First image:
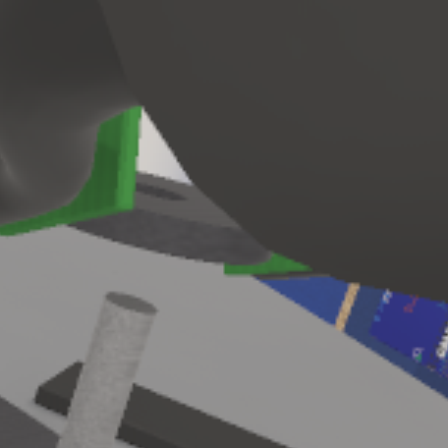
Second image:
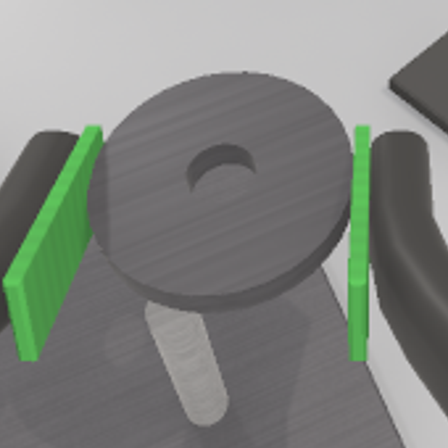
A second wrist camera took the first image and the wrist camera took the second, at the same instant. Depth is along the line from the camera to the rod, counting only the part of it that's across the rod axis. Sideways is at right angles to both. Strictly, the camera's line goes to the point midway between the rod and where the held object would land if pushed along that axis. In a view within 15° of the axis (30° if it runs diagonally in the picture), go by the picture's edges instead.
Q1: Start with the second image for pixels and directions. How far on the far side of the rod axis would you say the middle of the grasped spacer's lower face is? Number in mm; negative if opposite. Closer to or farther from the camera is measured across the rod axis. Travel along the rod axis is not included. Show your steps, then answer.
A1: The second image: bottom at (226, 192), rod at (171, 309)
The first image: bottom at (146, 224), rod at (131, 302)
Let g be the gap along the axis, d the offset away from the second image's camera, and s the offset to the right in the second image
s ≈ 11.2 mm
In the second image it looks 11.1 mm out along the axis: 0.46 g + 0.89 d - 0.08 s = 11.1
In the first image it looks 10.8 mm out along the axis: 0.97 g + 0.16 d + 0.21 s = 10.8
Solving: g = 7.1 mm, d = 9.8 mm
So: 9.8

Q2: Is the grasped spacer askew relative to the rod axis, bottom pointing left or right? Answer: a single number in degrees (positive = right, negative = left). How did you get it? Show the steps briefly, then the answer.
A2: Bottom at (226, 192)
10 mm back along its center line: (214, 149)
If it were straight, that would be at (217, 151)
The difference has a component of 2.1 px left
At about 7.98 px/mm, that's 2.1 / 7.98 = 0.3 mm
Its tail end leans asin(0.3 / 10) = 2° that way, so its bottom points right
So: 2

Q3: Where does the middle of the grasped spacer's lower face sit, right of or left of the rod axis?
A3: Right

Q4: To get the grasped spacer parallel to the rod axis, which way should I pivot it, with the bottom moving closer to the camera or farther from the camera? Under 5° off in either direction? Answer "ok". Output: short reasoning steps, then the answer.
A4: If it were straight, the grasped spacer would be seen about 32° from end-on
It's seen about 35° from end-on
Its tail end leans 35 - 32 = 3° farther from the camera, so its bottom points closer to the camera
So: ok

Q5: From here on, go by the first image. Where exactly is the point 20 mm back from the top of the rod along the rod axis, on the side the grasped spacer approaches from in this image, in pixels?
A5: (178, 147)

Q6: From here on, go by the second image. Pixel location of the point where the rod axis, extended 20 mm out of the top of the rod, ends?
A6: (142, 234)

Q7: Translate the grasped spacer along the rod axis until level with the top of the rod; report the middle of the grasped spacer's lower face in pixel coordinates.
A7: (232, 219)

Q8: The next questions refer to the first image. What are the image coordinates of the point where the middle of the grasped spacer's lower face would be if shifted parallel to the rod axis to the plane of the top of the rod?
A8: (131, 273)

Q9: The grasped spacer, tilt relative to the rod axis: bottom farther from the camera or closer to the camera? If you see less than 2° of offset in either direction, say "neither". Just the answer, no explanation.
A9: neither

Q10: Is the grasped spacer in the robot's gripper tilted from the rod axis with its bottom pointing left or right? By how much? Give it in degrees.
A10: Right, 3°

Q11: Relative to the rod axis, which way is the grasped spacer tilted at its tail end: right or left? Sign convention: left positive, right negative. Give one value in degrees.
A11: 3
